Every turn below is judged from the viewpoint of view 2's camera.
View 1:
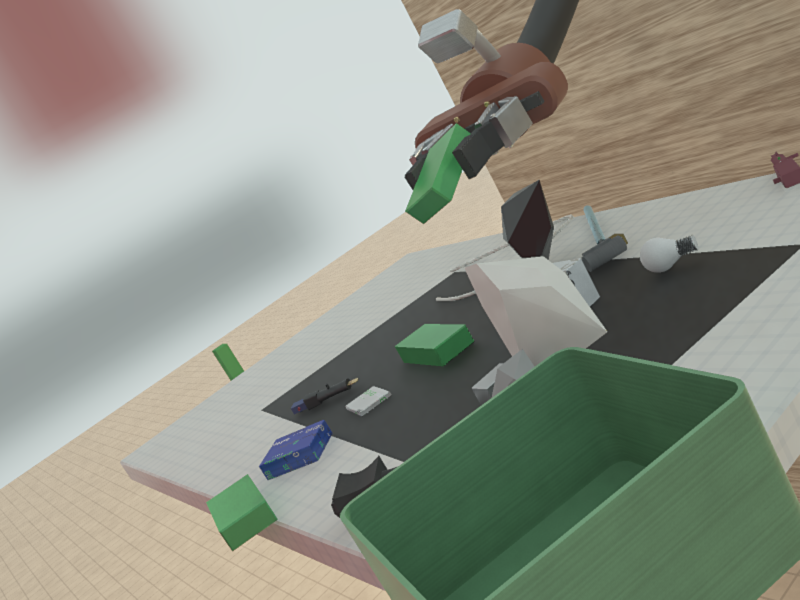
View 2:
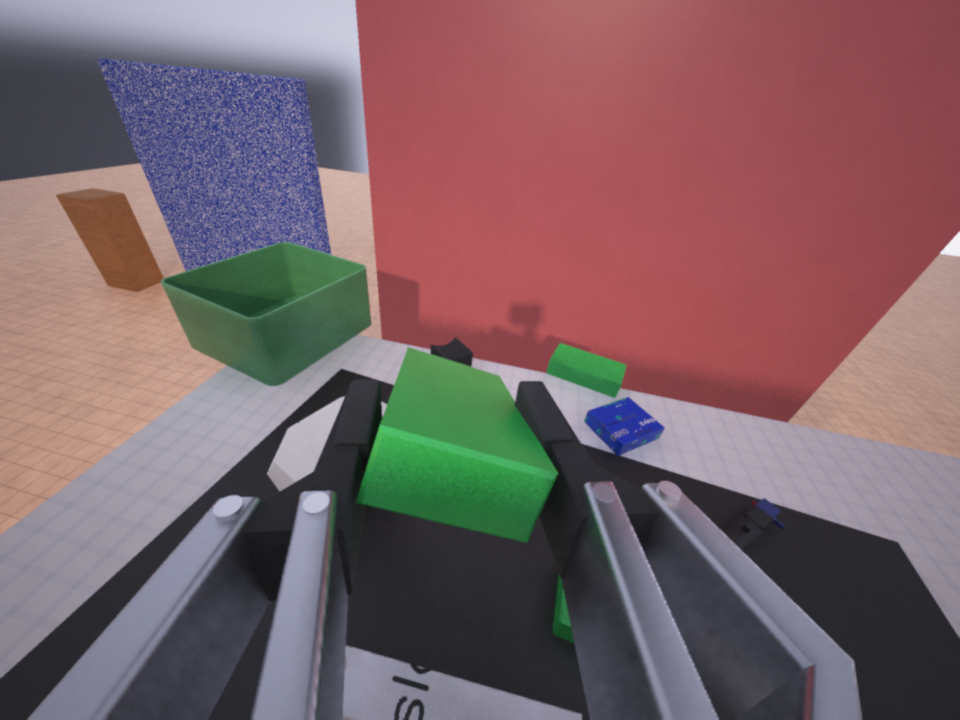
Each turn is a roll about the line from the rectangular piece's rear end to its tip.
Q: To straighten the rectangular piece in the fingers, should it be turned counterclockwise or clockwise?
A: counterclockwise
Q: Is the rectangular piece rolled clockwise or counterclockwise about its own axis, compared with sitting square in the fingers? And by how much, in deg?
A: 16 deg clockwise
